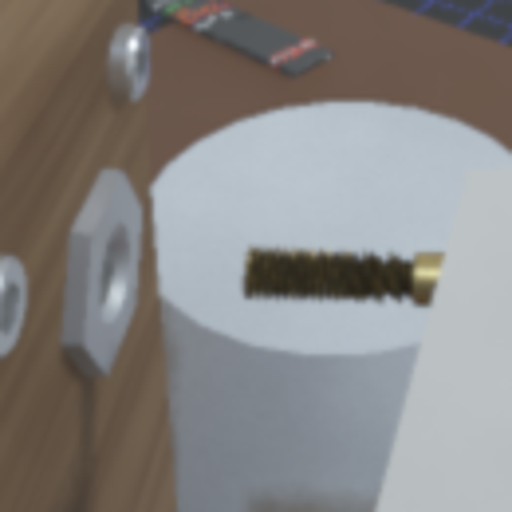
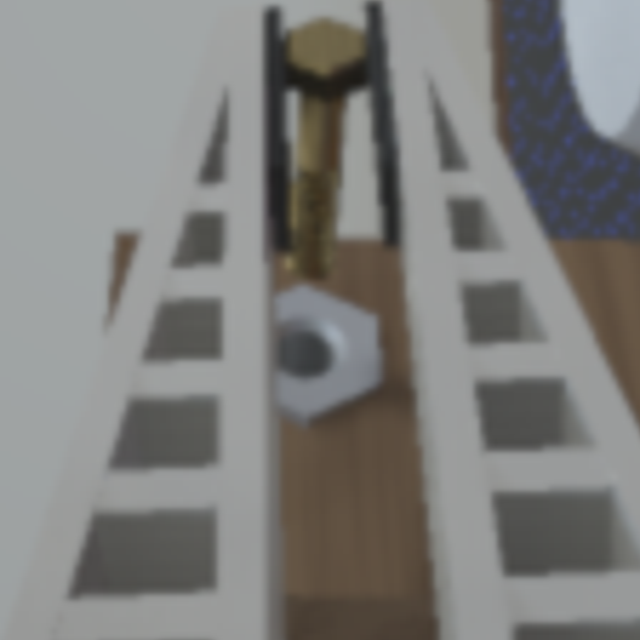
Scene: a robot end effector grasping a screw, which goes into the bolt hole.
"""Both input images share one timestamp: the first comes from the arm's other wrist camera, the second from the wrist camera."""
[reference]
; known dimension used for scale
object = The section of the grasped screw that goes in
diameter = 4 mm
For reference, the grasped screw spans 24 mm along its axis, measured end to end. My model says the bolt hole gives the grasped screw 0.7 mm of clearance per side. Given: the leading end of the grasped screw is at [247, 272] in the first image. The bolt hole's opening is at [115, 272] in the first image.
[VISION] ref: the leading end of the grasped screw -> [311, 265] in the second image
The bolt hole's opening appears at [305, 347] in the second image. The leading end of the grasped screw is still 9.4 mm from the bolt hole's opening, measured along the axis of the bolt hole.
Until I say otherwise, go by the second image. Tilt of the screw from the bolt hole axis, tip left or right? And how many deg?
0°

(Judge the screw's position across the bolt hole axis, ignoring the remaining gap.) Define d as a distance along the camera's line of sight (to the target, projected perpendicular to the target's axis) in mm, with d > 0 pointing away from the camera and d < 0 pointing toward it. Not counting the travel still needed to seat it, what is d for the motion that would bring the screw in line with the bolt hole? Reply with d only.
-1

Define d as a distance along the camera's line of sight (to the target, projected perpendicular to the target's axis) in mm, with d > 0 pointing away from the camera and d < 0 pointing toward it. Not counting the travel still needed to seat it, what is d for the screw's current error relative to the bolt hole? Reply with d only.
1
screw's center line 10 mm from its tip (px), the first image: [384, 277]
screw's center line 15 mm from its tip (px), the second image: [320, 130]
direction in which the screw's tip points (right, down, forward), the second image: [-0.03, 0.83, 0.56]
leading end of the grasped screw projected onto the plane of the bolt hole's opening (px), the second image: [305, 341]
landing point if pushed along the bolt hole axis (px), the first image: [118, 266]
